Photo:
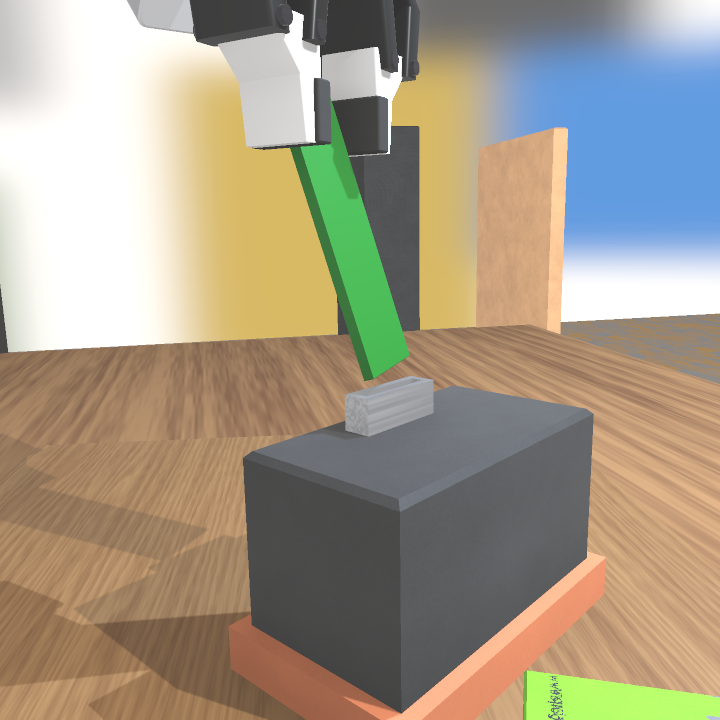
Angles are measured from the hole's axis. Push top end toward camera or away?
toward
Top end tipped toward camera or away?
away
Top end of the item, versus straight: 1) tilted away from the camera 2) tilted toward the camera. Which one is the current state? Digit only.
1
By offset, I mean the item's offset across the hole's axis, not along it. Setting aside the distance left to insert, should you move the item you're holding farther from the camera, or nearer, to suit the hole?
Nearer
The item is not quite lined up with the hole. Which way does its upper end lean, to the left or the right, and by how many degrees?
To the left, 16.5°
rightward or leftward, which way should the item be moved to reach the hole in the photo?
rightward
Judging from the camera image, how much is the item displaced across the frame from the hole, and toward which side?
0.7 mm toward the left
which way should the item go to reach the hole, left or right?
right
